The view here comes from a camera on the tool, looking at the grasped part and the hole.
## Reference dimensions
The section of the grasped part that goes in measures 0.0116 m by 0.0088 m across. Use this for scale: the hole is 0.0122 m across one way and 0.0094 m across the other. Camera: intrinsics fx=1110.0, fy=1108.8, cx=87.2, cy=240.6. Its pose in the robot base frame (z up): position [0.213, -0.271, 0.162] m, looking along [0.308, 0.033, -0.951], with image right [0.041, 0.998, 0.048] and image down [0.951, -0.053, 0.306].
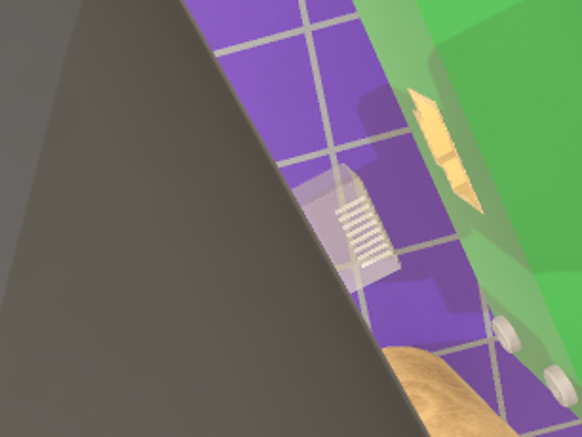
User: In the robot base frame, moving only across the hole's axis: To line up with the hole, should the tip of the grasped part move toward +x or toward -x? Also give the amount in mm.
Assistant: -x, 2 mm
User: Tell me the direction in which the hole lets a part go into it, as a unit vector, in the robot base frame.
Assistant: [-0.43, 0.90, 0.00]
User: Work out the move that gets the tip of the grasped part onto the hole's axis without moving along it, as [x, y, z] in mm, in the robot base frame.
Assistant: [-1.9, -0.9, -1.9]
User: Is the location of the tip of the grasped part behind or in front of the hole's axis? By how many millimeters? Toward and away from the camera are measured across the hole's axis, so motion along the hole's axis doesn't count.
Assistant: In front, 1 mm
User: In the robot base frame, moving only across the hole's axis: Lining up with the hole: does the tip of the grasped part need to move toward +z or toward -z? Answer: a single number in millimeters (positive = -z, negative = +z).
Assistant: +2
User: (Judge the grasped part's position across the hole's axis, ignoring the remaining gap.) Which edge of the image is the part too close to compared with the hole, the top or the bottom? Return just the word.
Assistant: bottom
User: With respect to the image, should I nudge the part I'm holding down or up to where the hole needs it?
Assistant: up
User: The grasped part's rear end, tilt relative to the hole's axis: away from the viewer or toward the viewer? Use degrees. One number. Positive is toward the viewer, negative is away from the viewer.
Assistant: 0
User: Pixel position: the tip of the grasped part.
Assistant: (373, 214)
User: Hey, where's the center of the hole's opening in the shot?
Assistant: (445, 149)
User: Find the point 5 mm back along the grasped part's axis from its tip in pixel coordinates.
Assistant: (332, 234)
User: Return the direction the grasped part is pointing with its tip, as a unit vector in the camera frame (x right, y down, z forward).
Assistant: [0.88, -0.46, -0.10]
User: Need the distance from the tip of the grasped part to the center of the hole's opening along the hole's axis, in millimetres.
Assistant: 10 mm
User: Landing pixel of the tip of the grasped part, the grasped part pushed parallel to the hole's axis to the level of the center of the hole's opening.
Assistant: (458, 170)
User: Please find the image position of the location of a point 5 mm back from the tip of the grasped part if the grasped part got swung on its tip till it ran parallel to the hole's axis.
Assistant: (332, 234)
